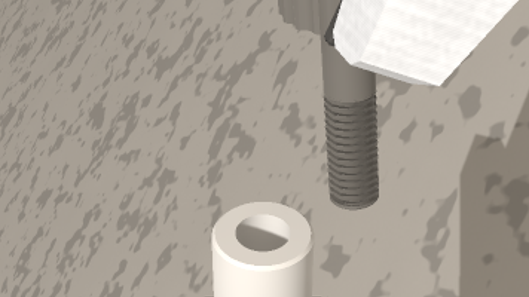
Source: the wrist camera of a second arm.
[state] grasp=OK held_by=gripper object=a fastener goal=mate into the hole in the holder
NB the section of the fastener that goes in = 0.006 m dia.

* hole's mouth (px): [263, 232]
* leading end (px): [354, 196]
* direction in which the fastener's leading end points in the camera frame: [0.08, 0.86, 0.50]
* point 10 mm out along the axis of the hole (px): [263, 164]
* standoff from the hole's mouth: 1.7 mm
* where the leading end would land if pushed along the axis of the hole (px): [353, 207]
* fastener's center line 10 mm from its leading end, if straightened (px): [358, 128]
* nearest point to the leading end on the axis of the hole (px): [263, 221]
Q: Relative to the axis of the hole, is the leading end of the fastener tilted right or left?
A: right
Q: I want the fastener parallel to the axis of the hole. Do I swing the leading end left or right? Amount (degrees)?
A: 4.7° left
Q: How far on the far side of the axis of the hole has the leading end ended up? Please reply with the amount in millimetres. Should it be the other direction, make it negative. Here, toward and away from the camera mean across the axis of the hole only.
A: 5.0
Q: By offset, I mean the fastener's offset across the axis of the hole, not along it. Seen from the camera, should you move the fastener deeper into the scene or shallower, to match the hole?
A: Shallower
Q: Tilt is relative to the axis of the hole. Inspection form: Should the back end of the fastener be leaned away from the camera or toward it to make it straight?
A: The back end should be leaned 6.0° toward the camera.
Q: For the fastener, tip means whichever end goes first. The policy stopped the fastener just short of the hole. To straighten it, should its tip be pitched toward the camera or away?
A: Its tip should be pitched away from the camera.
